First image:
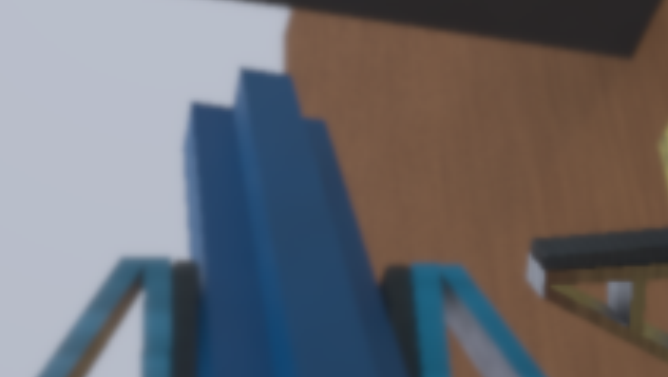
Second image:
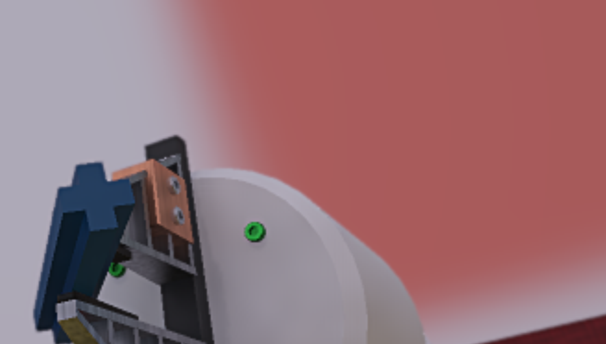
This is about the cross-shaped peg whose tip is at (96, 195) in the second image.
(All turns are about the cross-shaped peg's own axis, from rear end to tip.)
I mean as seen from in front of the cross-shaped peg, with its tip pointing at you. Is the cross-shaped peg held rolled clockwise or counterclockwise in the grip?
counterclockwise
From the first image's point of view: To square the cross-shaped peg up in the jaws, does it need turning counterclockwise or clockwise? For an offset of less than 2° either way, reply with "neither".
counterclockwise
